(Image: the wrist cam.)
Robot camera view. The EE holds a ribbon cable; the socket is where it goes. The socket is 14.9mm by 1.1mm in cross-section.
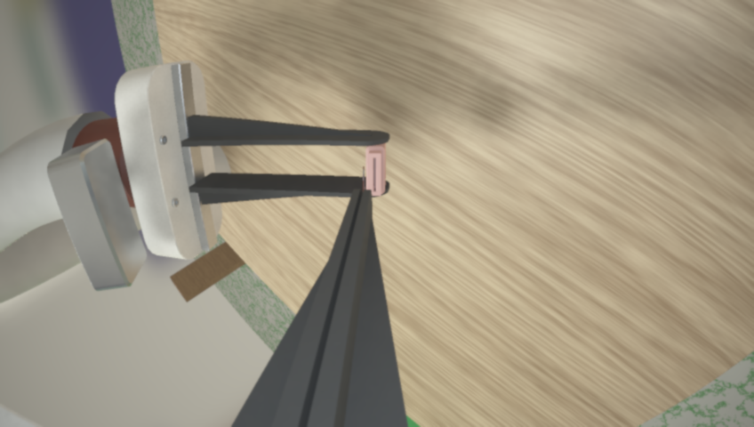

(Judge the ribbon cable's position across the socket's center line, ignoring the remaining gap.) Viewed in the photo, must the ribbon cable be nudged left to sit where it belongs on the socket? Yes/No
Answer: No
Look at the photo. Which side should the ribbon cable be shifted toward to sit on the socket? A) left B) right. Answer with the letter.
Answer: B
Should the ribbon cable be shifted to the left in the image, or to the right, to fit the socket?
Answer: It should be shifted to the right.
